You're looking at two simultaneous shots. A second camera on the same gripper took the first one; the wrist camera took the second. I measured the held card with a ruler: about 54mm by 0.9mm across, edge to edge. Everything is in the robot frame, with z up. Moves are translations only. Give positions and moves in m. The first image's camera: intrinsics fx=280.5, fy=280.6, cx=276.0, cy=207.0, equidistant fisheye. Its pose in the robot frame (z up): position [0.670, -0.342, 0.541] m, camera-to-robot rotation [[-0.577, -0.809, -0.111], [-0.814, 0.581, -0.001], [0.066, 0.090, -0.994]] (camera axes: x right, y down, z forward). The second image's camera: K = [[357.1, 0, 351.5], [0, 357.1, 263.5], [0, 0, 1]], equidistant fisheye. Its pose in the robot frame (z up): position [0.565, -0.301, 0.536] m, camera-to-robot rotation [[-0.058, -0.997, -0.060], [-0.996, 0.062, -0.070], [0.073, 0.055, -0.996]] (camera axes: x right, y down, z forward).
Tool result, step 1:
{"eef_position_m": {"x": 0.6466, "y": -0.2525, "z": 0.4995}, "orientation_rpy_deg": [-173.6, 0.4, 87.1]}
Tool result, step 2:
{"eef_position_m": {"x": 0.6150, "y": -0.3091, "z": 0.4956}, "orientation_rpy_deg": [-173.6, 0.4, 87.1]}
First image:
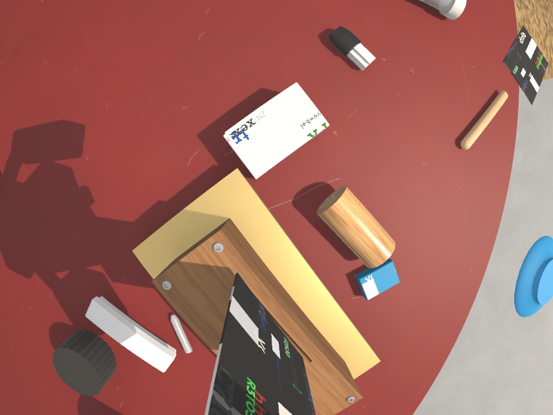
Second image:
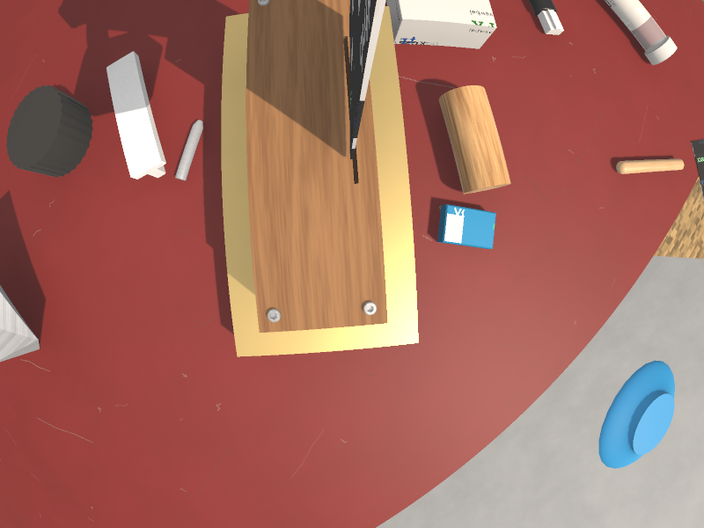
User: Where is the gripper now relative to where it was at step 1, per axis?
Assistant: {"x": -0.0316, "y": -0.0566, "z": -0.0039}
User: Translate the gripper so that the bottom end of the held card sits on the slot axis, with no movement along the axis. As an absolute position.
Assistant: {"x": 0.6080, "y": -0.3088, "z": 0.4956}
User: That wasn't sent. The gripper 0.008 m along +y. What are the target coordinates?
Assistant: {"x": 0.6150, "y": -0.3011, "z": 0.4956}
